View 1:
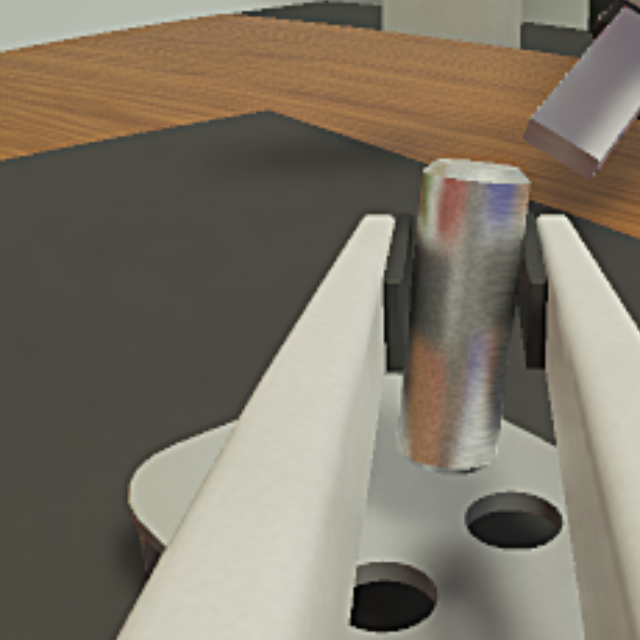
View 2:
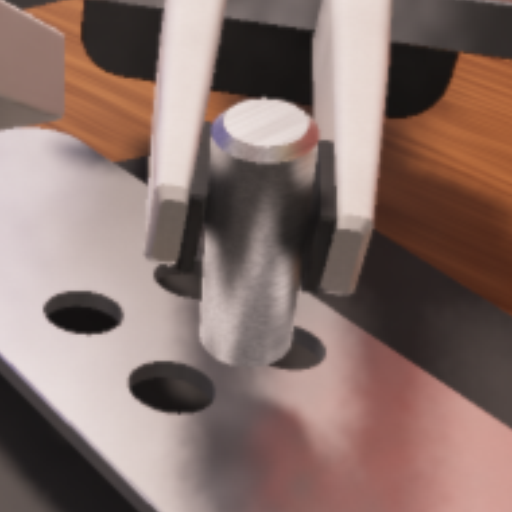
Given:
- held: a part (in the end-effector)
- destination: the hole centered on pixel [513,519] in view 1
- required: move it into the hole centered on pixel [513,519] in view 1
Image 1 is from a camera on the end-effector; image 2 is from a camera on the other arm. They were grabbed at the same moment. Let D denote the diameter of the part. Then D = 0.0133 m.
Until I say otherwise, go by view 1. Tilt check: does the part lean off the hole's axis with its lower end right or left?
left
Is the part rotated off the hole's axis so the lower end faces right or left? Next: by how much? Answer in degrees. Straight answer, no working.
4 deg left
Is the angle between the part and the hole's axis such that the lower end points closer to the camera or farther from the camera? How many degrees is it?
11 deg closer
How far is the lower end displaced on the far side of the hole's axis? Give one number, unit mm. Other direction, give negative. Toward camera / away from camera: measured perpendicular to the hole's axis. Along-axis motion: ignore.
-1
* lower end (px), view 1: (445,459)
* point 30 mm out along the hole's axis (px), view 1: (525,321)
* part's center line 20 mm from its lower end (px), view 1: (461,311)
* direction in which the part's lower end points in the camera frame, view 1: [-0.11, 0.98, 0.19]
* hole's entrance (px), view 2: (171,386)
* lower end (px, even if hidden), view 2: (244,341)
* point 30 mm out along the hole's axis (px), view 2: (199,214)
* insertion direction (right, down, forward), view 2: [-0.05, 0.83, 0.55]
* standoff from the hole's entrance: 10 mm
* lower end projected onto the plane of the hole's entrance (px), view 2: (233,395)
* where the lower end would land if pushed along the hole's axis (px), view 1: (444,520)
